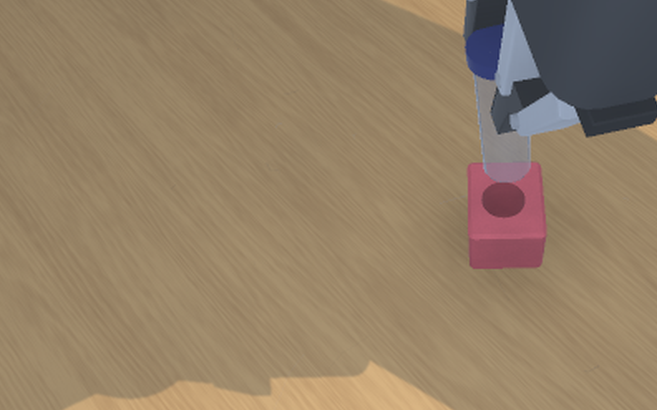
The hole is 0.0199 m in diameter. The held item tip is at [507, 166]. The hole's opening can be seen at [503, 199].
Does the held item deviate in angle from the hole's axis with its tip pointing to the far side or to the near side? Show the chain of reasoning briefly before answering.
If it were straight, the held item would be seen about 38° from end-on
It's seen about 42° from end-on
Its top leans 42 - 38 = 4° to the far side, so its tip points to the near side
Final answer: near side
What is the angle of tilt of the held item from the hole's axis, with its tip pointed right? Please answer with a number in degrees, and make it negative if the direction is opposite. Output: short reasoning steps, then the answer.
Tip at [507, 166]
50 mm back along its center line: [500, 71]
If it were straight, that would be at [511, 77]
The difference has a component of 11.0 px left
At about 2.85 px/mm, that's 11.0 / 2.85 = 3.9 mm
Its top leans asin(3.9 / 50) = 4° that way, so its tip points right
Final answer: 4
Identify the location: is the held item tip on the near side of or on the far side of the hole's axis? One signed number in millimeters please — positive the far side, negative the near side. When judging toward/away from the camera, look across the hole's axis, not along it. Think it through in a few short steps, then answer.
Tip at [507, 166], hole at [503, 199]
Gap along the axis ≈ 25.9 mm
Pushed straight in, it lands at [505, 202]
Its miss has a component of 2.6 px to the near side
Scale that way ≈ 1.82 px/mm
Offset = 2.6 / 1.82 = 1.4 mm
Final answer: -1.4
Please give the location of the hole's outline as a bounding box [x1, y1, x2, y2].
[481, 182, 525, 217]
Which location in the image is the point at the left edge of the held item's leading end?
[486, 166]
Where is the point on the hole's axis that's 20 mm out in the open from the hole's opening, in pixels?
[504, 172]
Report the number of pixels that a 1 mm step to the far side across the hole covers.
1.8
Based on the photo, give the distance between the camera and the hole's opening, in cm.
28.8 cm
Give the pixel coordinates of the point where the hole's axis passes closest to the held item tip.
[505, 163]
